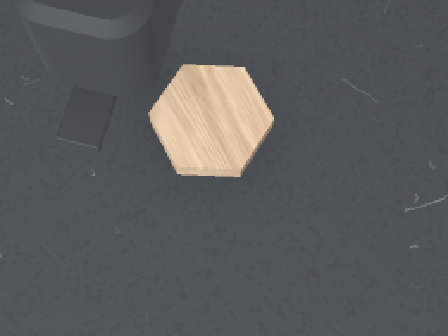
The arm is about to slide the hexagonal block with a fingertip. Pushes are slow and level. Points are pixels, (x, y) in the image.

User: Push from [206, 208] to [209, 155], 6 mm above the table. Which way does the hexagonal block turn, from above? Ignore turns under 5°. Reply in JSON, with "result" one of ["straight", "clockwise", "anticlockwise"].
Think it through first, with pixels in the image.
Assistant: In the image, it goes mostly up.
The center of mass is at [211, 120].
The push's line passes through the center of mass.
Pushing up, through the center of mass, slides it with almost no turn.
Answer: {"result": "straight"}
